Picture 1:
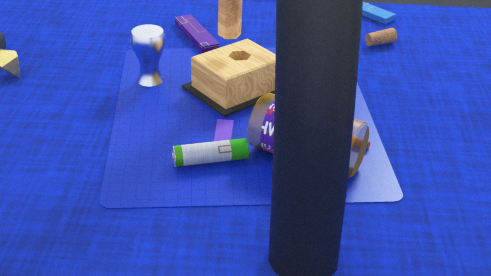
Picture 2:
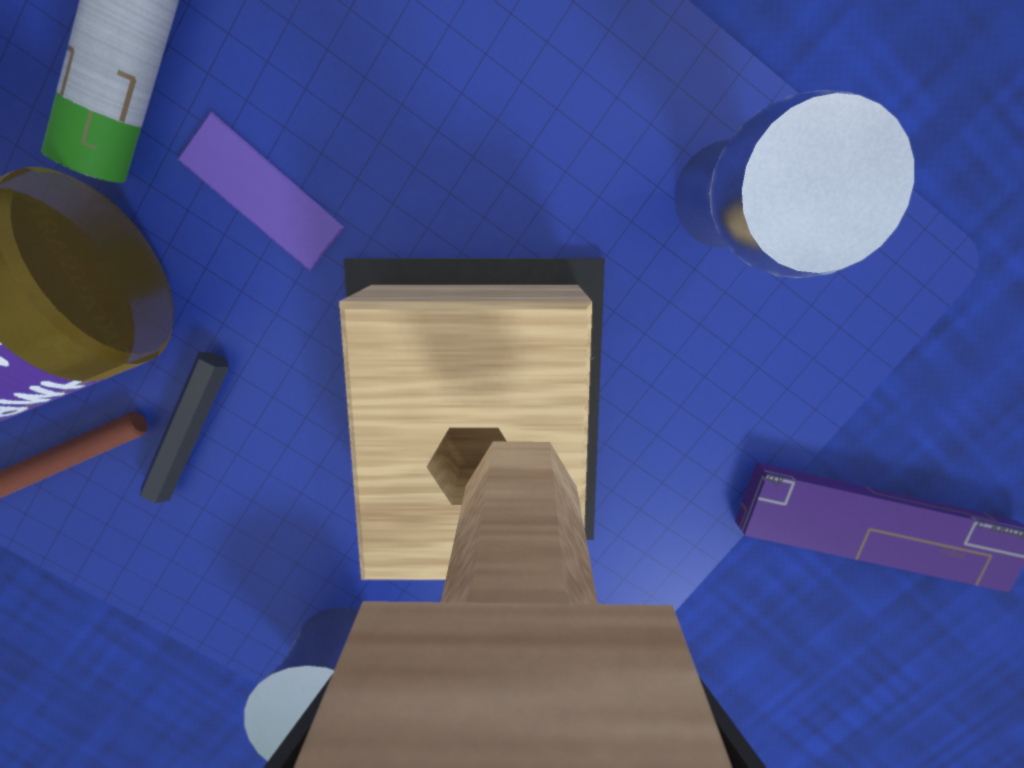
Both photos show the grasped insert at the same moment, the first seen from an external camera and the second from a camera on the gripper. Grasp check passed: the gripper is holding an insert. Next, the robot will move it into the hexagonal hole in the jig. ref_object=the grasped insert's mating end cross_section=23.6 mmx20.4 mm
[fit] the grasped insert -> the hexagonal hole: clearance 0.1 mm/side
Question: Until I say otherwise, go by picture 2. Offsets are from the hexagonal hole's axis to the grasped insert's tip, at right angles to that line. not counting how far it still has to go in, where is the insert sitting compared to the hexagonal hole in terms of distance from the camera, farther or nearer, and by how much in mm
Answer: nearer, 5.5 mm
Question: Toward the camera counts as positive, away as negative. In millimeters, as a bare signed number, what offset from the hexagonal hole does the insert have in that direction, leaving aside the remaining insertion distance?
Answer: 5.5
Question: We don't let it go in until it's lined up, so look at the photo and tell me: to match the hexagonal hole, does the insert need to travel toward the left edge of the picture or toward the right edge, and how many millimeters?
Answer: Toward the left edge, 11.0 mm
